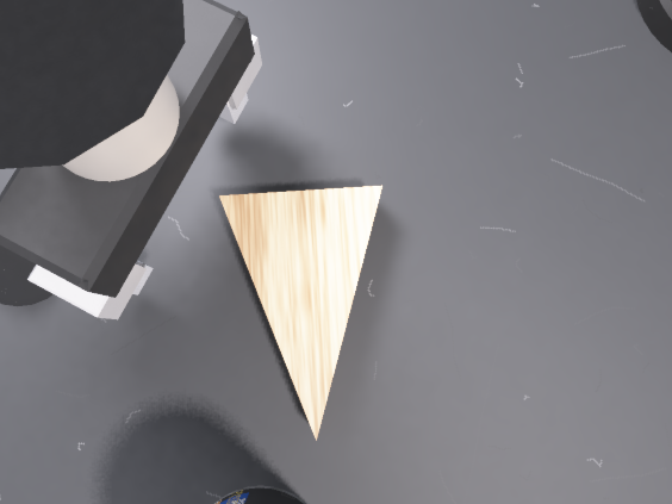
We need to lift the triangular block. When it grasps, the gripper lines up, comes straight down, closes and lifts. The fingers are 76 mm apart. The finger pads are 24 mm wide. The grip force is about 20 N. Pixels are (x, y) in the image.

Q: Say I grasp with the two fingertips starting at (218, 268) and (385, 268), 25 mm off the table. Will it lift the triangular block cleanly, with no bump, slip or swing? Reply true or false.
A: true
